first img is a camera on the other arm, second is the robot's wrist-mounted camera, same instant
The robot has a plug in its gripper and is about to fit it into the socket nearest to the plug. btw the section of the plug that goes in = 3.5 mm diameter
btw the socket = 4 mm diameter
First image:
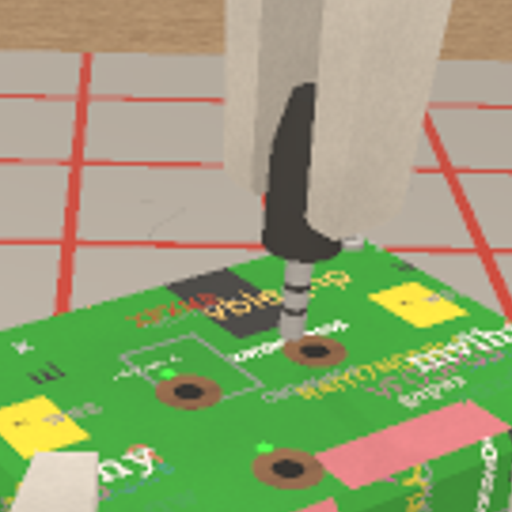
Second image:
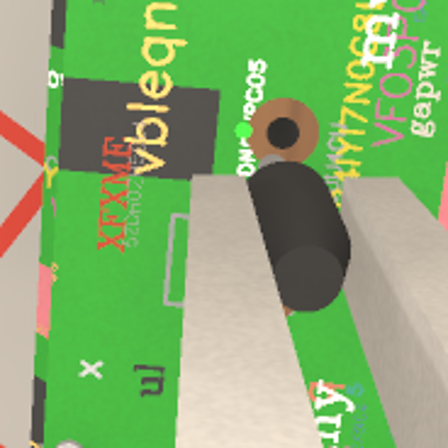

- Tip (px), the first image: (290, 336)
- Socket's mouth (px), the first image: (314, 351)
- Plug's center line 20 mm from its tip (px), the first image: (306, 201)
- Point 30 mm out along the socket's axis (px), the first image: (337, 142)
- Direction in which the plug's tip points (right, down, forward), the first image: [-0.03, 0.79, 0.61]
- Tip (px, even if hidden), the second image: (271, 167)
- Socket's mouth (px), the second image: (282, 133)
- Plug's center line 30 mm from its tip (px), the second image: (302, 262)
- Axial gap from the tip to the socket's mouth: 3 mm
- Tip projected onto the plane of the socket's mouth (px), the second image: (270, 160)
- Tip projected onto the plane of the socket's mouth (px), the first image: (289, 354)

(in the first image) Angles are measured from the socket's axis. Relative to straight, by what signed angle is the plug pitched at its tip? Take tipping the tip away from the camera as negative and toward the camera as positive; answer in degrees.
-2°

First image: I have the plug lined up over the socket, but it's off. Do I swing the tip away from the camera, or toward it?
Toward the camera.

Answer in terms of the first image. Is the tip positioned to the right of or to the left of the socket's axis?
Left

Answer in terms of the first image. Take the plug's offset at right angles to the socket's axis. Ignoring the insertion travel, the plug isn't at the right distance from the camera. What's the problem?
It's too close to the camera.

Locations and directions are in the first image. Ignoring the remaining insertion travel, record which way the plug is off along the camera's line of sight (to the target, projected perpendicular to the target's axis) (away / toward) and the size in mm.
Toward, 1 mm

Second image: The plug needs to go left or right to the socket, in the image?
Right

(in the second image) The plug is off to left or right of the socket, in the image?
Left
